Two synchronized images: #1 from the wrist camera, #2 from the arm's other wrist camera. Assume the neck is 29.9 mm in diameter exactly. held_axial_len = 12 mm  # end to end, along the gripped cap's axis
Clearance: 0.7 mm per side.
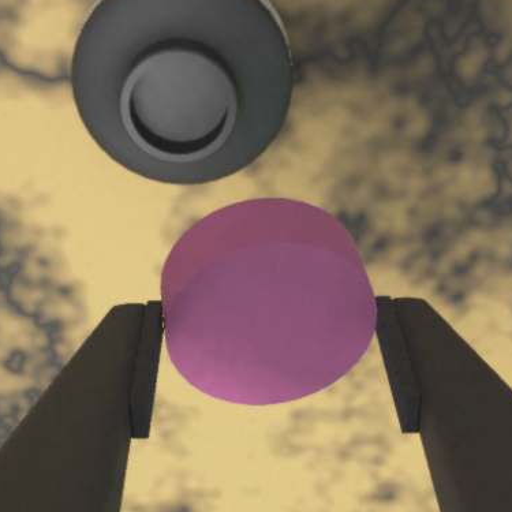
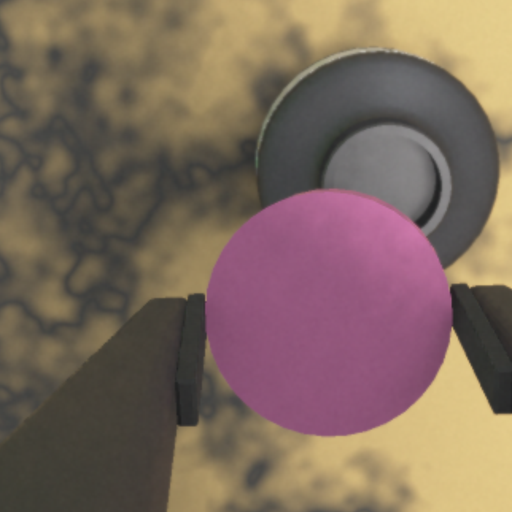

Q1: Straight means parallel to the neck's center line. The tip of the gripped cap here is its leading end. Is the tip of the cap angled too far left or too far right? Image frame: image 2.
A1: Too far right
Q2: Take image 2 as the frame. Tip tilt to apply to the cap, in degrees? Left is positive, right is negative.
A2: +7°
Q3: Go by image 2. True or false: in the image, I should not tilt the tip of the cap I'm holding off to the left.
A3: False
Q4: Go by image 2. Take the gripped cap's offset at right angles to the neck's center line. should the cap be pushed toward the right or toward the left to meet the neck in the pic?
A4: toward the right
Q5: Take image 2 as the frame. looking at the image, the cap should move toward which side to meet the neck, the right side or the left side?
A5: the right side
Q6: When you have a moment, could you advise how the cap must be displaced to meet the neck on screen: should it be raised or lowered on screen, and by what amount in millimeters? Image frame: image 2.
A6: Raised, 1.4 mm
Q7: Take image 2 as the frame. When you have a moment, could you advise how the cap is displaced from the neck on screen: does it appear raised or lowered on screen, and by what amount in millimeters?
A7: Lowered, 1.4 mm
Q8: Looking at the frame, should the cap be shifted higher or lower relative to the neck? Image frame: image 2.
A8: Higher
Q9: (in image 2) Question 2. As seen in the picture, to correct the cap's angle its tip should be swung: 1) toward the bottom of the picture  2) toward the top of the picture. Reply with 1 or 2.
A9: 2
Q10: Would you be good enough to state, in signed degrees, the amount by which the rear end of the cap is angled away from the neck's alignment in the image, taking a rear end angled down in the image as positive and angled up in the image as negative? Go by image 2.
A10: -8°
